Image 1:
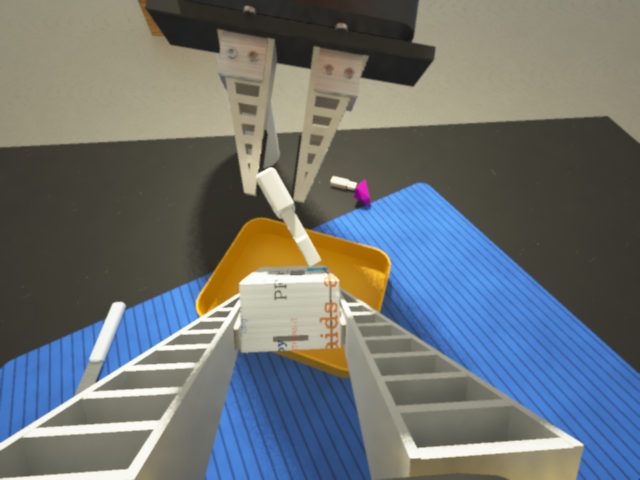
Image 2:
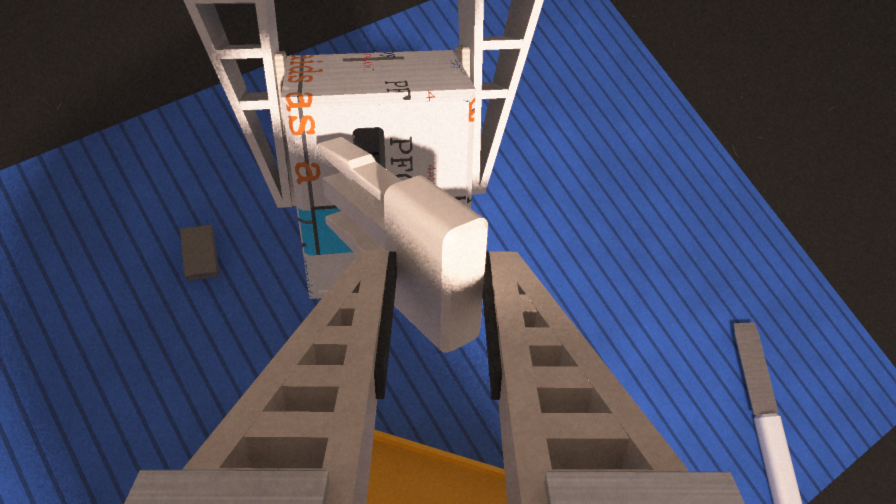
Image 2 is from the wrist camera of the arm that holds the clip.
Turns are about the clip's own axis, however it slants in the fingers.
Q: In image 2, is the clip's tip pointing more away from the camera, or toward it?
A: away
